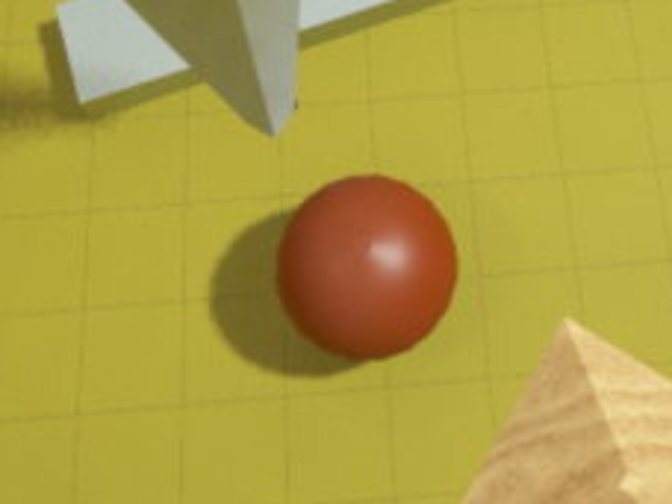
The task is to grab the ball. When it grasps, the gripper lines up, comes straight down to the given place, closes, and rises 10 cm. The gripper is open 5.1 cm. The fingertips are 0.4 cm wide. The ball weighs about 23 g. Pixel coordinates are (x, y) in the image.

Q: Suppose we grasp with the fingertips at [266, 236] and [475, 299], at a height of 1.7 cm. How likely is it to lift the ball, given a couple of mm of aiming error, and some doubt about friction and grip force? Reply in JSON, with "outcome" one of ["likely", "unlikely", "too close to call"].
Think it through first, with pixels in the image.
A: Way in: clear.
The fingers overlap it by 2.4 cm from their tips.
Width at the pads: 4.1 cm
Once gripped, the pads press on it head-on.
Weight: about 23 g
Center of mass: [366, 266], 0.1 cm horizontally from the middle of where it's gripped
The pads can hold that.
Answer: {"outcome": "likely"}
